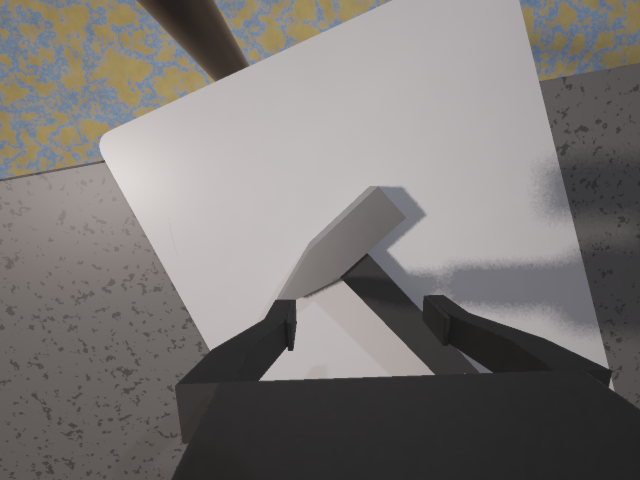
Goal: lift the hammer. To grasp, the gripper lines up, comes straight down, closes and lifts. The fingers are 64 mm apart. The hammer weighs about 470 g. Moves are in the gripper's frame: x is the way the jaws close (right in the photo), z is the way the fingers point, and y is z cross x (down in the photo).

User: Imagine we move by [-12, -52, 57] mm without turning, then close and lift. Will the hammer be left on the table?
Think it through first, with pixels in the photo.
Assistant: Open fingertips: [281, 201] and [377, 199]
Their height above the table: 7 mm
Way in: a finger hits the hammer at [384, 211].
Answer: Yes.
